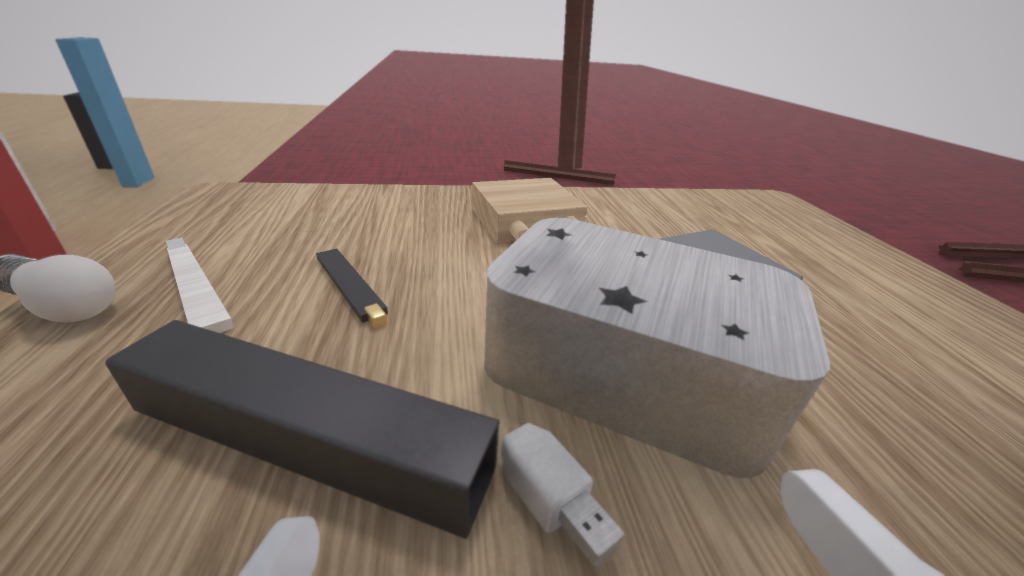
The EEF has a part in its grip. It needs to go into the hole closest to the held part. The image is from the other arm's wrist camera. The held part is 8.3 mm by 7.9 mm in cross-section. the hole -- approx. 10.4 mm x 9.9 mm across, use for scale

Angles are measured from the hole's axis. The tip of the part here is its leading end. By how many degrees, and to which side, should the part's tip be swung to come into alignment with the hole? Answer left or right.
4.4 degrees, left
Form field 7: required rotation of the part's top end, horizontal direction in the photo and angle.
Right, 4.4°
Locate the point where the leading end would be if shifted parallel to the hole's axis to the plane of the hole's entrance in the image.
(559, 232)
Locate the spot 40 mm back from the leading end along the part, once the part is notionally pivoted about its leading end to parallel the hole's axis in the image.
(587, 25)
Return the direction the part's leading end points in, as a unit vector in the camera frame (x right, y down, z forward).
[-0.01, 0.91, 0.42]
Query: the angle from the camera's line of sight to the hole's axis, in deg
65.3 deg
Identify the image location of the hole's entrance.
(558, 233)
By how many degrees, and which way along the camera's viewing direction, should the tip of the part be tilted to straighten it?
7.5° away from the camera
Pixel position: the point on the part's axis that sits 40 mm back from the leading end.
(576, 26)
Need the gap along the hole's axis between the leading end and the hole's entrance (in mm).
23 mm
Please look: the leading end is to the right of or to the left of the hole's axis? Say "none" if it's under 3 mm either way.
none
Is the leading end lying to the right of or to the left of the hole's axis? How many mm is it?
right, 1 mm
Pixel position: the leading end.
(568, 167)
